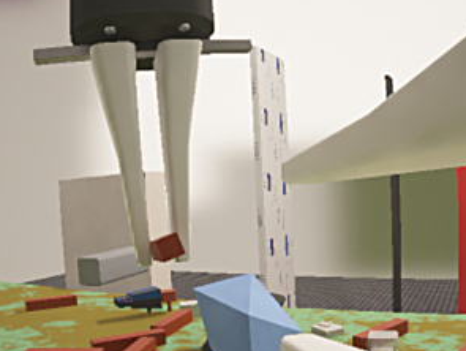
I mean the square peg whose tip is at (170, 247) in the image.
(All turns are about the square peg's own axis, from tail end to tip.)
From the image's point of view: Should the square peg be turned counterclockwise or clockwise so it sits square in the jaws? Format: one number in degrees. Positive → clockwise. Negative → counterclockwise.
17
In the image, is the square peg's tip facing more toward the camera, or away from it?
toward
